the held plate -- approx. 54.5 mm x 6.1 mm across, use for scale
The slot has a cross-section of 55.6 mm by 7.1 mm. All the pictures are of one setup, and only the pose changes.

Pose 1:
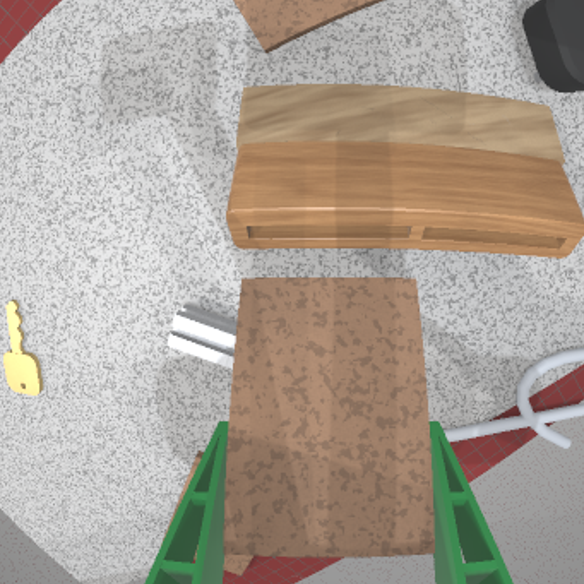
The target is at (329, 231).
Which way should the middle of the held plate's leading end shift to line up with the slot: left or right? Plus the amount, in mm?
0.0 mm
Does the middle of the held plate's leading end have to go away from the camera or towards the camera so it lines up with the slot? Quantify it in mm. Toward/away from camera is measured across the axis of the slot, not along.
0.0 mm
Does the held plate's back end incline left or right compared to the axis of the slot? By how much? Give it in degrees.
0°
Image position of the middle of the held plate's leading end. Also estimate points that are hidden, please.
(329, 281)

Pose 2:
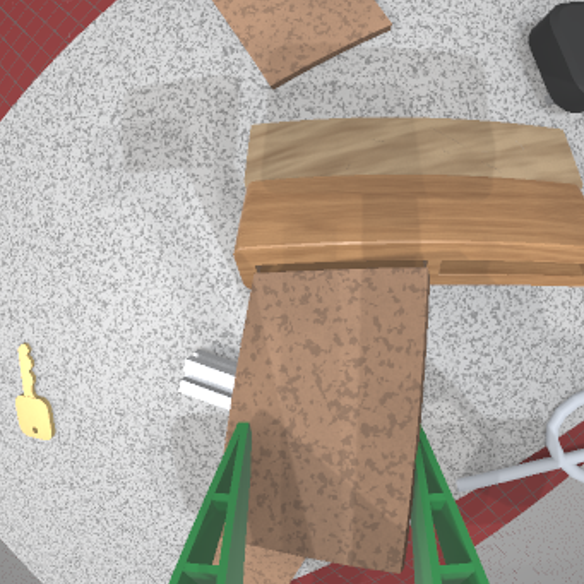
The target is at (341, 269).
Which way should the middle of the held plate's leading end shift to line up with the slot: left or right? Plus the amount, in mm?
1.0 mm right
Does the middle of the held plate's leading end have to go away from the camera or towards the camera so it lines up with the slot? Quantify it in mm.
7.1 mm away
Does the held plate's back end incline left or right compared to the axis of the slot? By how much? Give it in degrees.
7° left
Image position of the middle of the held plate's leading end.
(338, 273)

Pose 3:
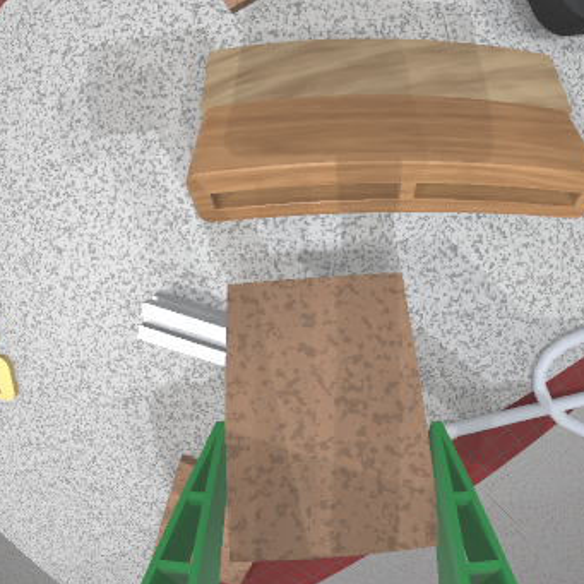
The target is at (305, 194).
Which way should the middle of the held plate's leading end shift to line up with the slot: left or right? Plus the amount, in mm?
2.8 mm left
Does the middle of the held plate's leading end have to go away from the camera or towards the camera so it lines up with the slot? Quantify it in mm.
22.3 mm towards
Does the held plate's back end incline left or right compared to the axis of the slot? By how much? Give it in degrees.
3° right
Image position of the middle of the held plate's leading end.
(315, 282)

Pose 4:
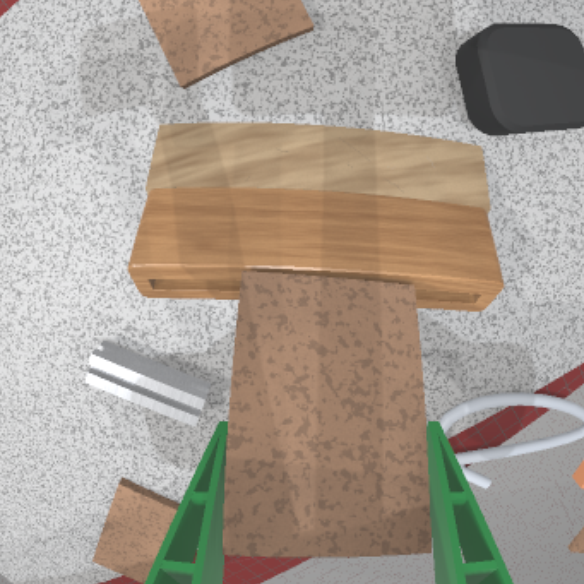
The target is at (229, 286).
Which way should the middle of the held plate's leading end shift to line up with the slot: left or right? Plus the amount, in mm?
32.4 mm left
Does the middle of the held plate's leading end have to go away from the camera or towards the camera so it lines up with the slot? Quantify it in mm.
10.5 mm away
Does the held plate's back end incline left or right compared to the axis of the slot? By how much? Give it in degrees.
0°
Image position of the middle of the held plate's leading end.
(329, 281)

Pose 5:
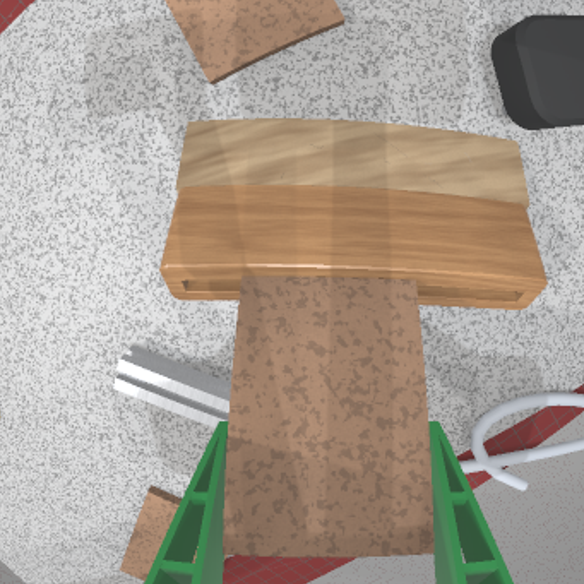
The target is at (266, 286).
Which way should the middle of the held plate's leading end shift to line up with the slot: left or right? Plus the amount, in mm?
19.8 mm left
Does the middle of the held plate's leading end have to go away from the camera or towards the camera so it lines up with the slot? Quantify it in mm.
4.4 mm away
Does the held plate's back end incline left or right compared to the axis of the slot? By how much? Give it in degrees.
0°
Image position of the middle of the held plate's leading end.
(329, 281)

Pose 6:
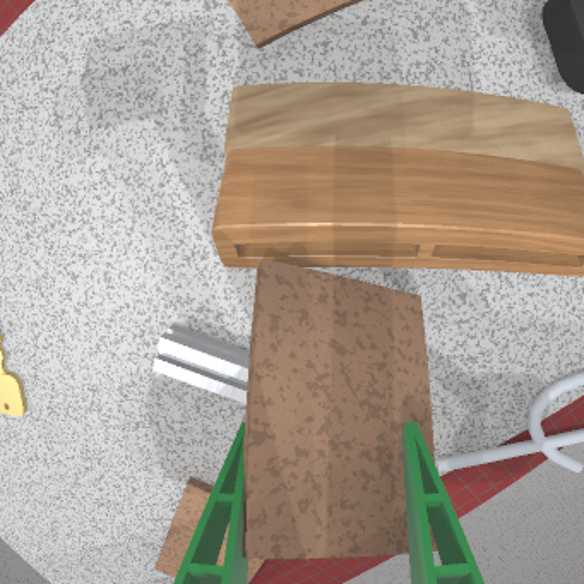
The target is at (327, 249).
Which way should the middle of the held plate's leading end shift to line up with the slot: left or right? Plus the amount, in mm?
4.8 mm left
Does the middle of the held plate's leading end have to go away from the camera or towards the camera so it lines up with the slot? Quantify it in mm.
10.2 mm towards
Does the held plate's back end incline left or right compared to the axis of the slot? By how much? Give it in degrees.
0°
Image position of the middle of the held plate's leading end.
(343, 282)

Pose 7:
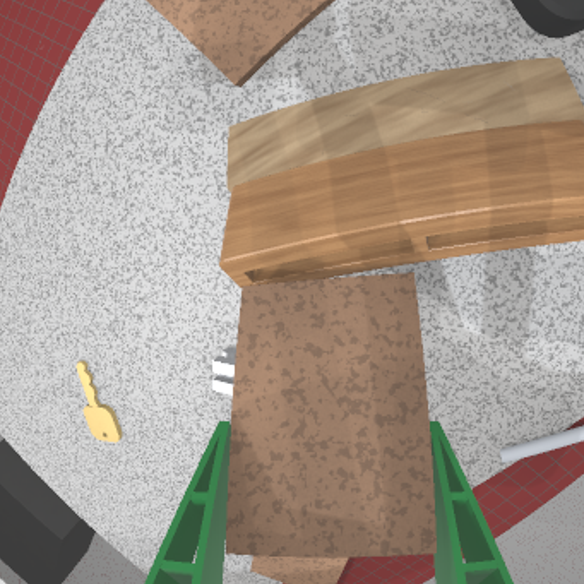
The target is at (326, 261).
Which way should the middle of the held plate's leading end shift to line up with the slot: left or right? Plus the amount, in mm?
0.5 mm left
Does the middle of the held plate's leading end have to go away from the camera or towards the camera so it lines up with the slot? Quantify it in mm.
3.3 mm towards
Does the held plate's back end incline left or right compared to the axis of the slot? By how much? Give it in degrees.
0°
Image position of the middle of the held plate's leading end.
(327, 283)

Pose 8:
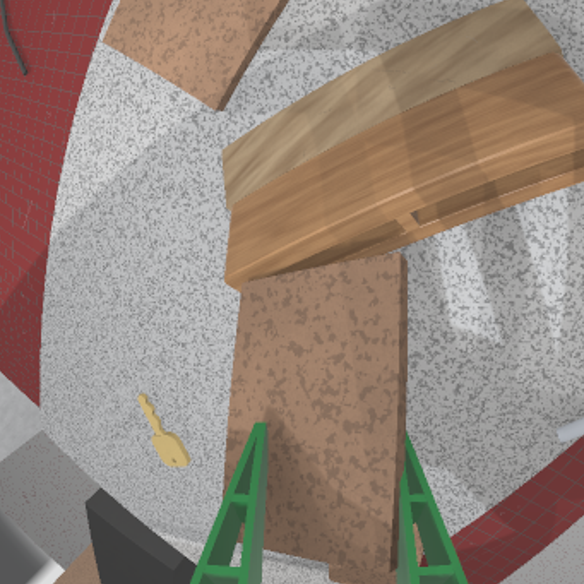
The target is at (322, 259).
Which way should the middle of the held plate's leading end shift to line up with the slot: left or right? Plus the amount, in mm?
1.4 mm right
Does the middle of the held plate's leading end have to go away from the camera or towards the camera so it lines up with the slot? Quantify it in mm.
4.1 mm away
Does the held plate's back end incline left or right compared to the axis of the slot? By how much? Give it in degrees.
6° left
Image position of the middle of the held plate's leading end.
(317, 271)
